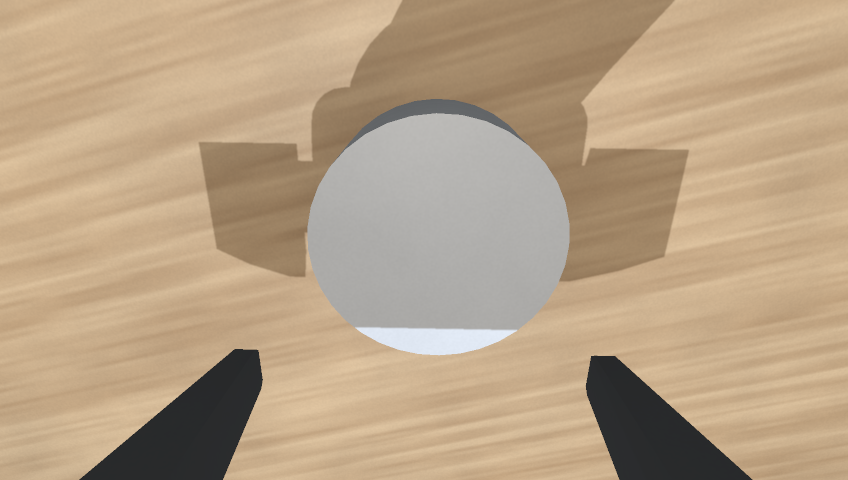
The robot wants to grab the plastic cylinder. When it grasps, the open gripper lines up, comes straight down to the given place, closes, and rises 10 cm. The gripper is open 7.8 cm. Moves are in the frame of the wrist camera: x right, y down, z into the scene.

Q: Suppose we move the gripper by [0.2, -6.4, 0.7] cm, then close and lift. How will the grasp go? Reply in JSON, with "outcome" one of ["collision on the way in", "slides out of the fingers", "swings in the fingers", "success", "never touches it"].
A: {"outcome": "slides out of the fingers"}

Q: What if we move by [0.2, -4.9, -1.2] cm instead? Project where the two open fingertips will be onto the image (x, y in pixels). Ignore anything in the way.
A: [250, 148] and [616, 154]

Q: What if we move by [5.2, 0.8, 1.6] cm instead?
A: [470, 378] and [756, 384]

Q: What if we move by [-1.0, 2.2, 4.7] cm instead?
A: [279, 392] and [510, 397]

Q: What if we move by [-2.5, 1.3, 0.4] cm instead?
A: [165, 411] and [480, 417]

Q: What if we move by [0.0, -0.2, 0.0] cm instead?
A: [260, 355] and [588, 361]
